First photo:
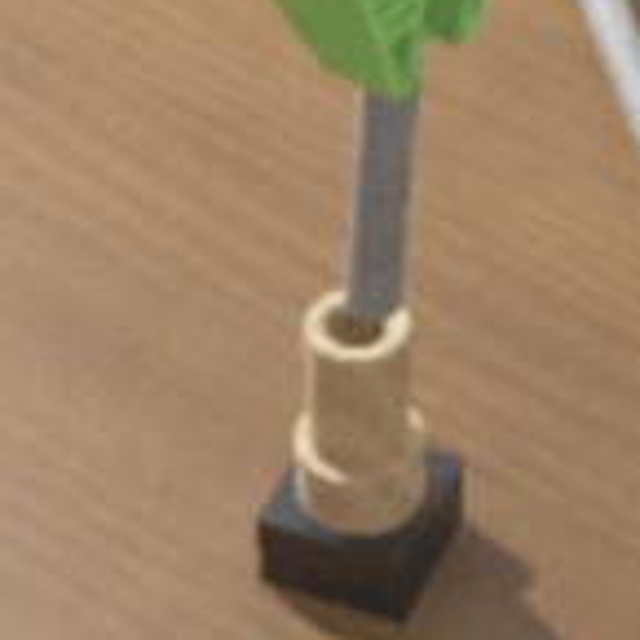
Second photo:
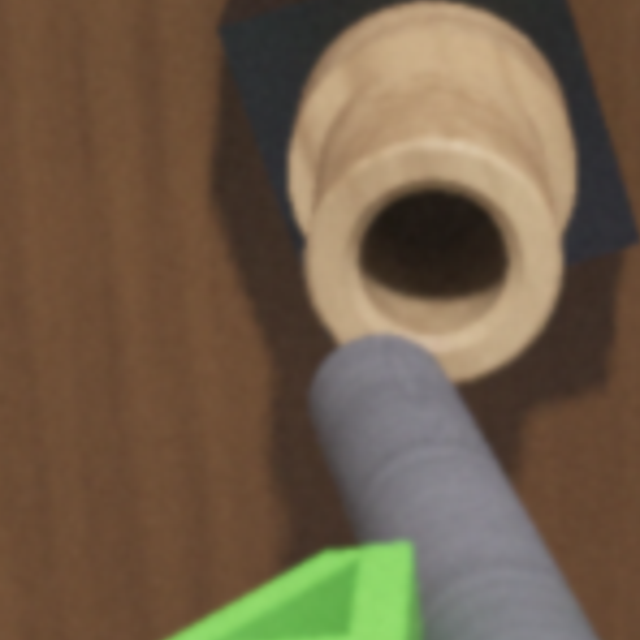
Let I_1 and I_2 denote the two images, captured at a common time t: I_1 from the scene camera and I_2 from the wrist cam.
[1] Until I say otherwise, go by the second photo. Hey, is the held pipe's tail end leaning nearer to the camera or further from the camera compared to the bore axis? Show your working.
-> Tip at (380, 402)
30 mm back along its center line: (464, 577)
If it were straight, that would be at (370, 597)
The difference has a component of 18.8 px nearer to the camera
At about 18.87 px/mm, that's 18.8 / 18.87 = 1.0 mm
Its tail end leans asin(1.0 / 30) = 2° that way, so its tip points further from the camera
Final answer: nearer
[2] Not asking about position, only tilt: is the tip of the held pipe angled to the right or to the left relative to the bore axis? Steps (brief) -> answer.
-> Tip at (380, 402)
30 mm back along its center line: (464, 577)
If it were straight, that would be at (370, 597)
The difference has a component of 92.9 px to the right
At about 20.56 px/mm, that's 92.9 / 20.56 = 4.5 mm
Its tail end leans asin(4.5 / 30) = 9° that way, so its tip points to the left
Final answer: left
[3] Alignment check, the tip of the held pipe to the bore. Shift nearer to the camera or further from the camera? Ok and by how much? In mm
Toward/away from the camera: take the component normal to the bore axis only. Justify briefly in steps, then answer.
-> The second photo: tip at (380, 402), bore at (433, 266)
The first photo: tip at (371, 305), bore at (357, 323)
Let g be the gap along the axis, d the offset away from the second photo's camera, and s the offset to the right in the second photo
s ≈ -3.0 mm
In the second photo it looks 7.9 mm out along the axis: 0.27 g + 0.96 d + 0.03 s = 7.9
In the first photo it looks 2.6 mm out along the axis: 0.73 g - 0.46 d + 0.49 s = 2.6
Solving: g = 9.2 mm, d = 5.7 mm
Final answer: nearer, 5.7 mm
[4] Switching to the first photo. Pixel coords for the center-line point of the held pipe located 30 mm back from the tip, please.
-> (385, 129)
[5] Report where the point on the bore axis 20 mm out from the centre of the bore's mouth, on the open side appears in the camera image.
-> (355, 221)
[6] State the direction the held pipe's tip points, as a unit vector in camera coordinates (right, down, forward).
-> [-0.07, 0.86, 0.51]
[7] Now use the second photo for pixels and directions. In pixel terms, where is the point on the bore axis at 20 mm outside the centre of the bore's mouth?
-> (434, 367)
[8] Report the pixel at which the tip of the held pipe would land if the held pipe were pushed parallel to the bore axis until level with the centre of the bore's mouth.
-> (382, 355)
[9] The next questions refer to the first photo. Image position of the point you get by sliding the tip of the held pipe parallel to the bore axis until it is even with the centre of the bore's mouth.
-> (372, 351)
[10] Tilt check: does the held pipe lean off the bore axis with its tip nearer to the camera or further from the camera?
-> nearer
